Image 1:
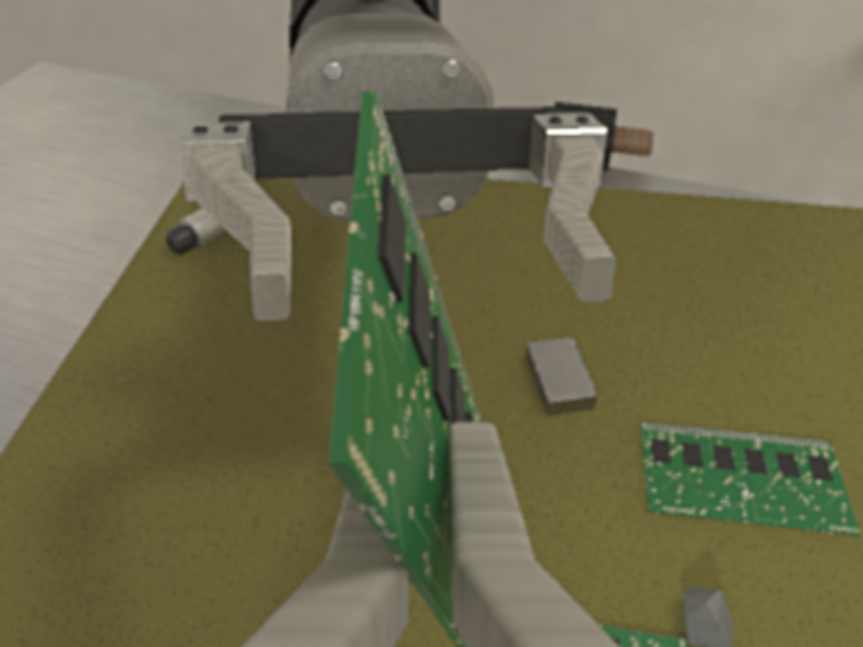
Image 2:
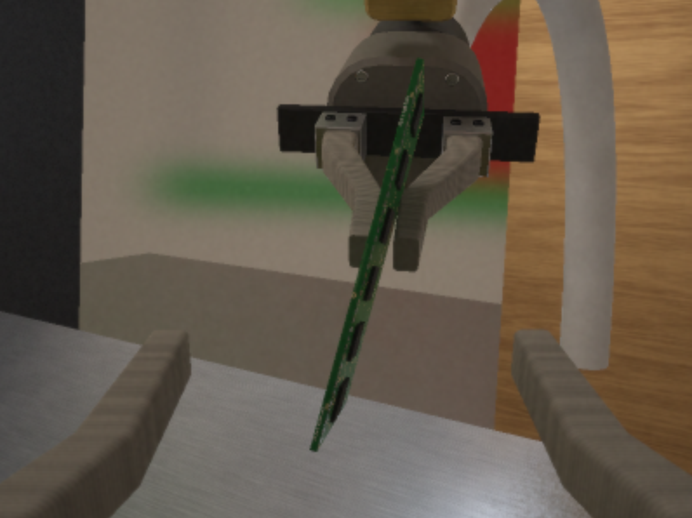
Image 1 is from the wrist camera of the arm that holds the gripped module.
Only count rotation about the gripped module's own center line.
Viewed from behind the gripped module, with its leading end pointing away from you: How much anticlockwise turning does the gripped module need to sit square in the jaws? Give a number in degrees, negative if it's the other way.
-12

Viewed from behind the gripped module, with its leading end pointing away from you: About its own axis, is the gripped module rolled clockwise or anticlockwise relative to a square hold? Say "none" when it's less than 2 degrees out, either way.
anticlockwise

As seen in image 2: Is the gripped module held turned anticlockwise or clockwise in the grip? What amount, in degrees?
12 degrees clockwise

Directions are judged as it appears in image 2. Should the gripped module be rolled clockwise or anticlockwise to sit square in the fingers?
anticlockwise
